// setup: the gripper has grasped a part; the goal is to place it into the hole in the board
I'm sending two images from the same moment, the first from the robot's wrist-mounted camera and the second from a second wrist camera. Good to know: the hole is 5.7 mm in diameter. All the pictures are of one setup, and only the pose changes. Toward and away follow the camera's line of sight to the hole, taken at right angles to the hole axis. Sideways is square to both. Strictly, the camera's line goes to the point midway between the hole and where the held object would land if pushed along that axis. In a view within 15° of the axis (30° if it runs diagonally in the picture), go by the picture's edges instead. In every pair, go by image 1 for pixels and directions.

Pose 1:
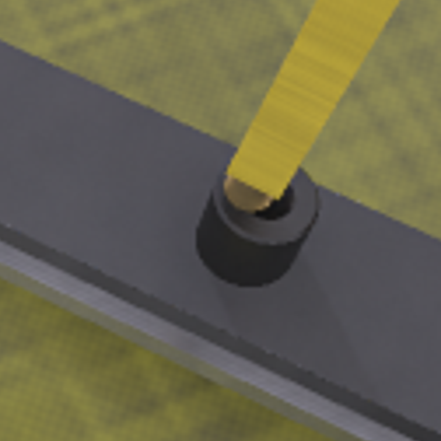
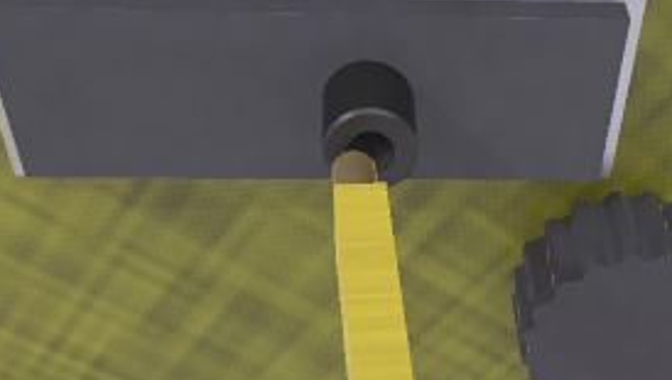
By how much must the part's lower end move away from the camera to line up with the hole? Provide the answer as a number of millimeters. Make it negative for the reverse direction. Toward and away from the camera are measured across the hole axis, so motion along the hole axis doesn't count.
1.1
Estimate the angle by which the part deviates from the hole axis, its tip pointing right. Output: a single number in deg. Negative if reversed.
-3
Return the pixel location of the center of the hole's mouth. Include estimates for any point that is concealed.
(267, 196)
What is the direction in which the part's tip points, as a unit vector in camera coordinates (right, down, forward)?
[-0.04, 0.37, 0.93]

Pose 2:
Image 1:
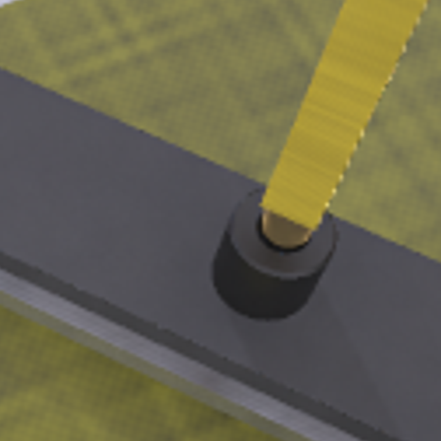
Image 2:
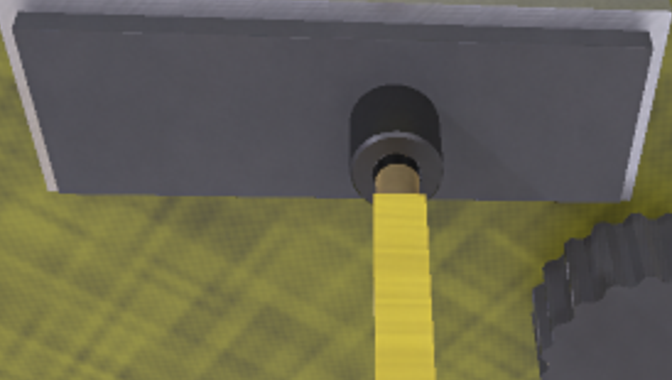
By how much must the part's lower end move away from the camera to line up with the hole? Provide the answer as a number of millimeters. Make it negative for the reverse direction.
0.2
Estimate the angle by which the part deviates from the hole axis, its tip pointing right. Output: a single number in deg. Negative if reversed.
0
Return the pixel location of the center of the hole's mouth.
(284, 229)
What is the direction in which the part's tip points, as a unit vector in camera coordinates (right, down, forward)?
[0.02, 0.43, 0.90]

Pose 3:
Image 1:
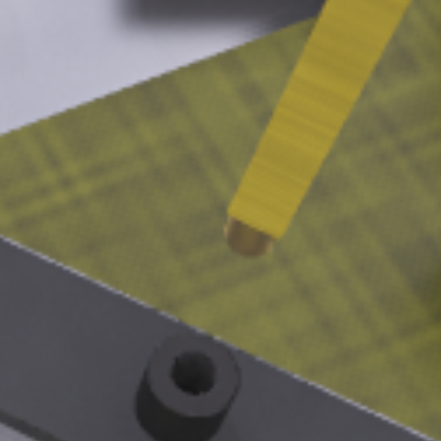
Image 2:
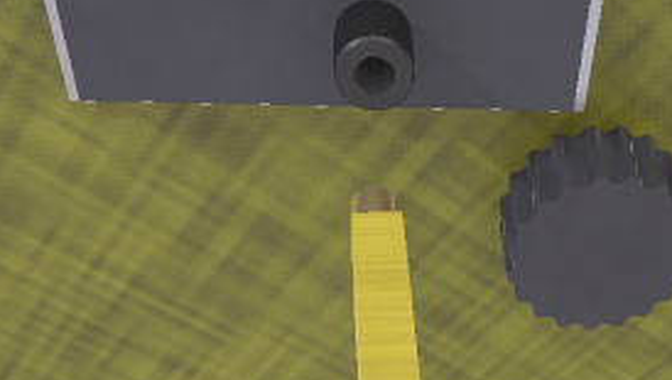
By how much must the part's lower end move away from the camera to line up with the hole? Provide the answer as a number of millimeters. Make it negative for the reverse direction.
-1.2
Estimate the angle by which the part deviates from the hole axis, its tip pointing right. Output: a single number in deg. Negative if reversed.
-2
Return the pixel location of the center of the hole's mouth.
(194, 373)
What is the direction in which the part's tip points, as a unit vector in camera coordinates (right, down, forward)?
[-0.05, 0.45, 0.89]

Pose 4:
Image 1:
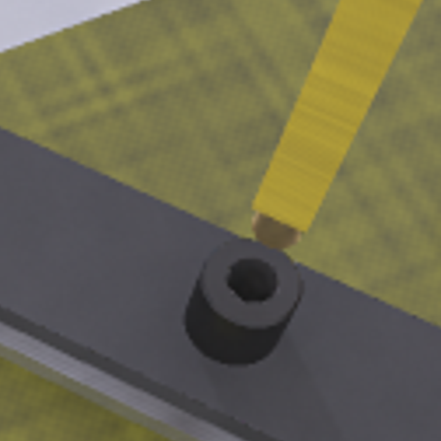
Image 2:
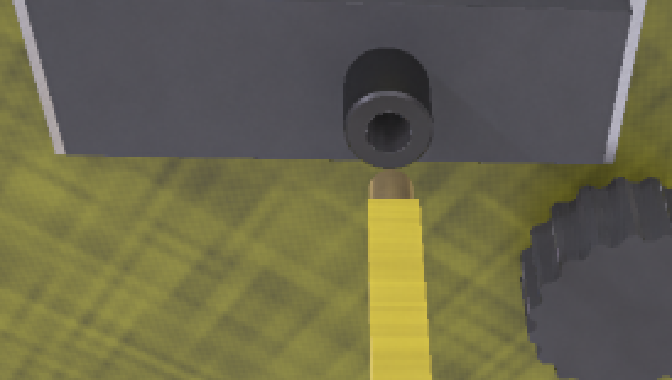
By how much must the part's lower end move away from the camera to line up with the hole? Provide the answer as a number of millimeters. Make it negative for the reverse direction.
0.0
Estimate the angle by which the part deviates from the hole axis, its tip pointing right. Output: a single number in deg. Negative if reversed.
0
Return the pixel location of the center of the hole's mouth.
(252, 280)
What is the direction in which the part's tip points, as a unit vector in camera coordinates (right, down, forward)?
[0.00, 0.44, 0.90]

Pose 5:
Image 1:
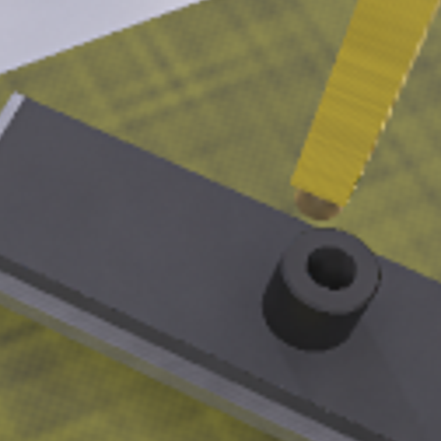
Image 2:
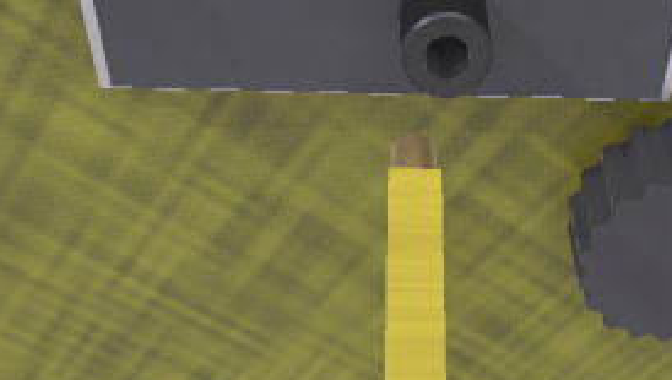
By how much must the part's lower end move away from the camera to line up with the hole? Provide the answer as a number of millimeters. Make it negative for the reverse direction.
2.9
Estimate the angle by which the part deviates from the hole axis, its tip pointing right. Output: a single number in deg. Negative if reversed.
2
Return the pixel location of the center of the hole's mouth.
(332, 267)
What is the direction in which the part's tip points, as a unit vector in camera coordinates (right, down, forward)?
[0.07, 0.38, 0.92]

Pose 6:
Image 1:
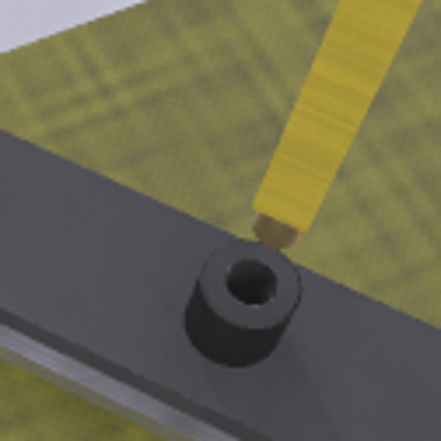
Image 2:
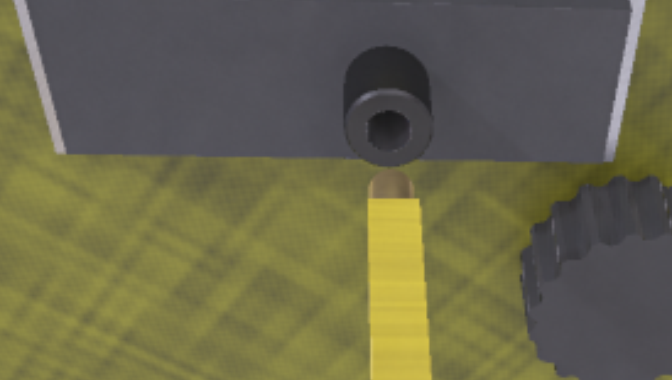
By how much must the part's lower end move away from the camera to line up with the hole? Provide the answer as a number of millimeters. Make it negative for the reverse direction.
0.0
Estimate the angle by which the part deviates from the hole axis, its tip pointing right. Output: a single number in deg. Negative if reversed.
0
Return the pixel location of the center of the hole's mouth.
(251, 282)
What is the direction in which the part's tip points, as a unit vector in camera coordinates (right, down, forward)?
[0.00, 0.44, 0.90]
